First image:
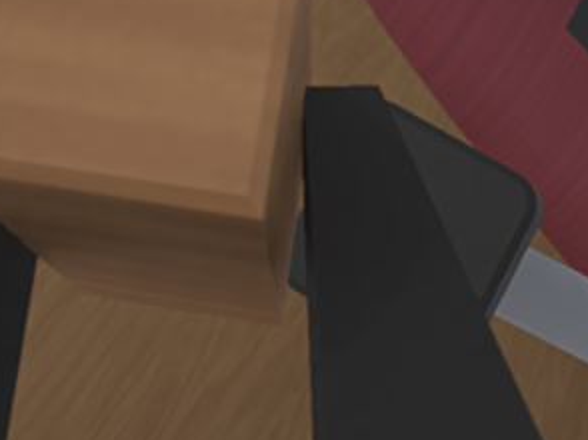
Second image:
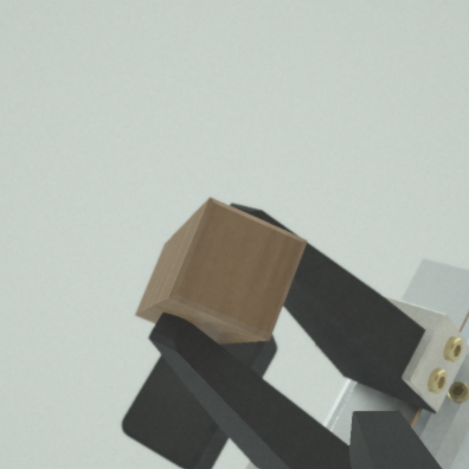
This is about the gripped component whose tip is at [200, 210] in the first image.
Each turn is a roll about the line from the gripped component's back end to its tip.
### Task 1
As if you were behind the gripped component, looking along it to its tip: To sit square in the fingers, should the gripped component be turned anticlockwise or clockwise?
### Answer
anticlockwise
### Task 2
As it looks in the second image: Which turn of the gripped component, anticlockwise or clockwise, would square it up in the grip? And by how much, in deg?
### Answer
clockwise, 10 deg
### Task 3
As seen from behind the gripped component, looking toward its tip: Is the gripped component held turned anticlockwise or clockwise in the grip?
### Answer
clockwise
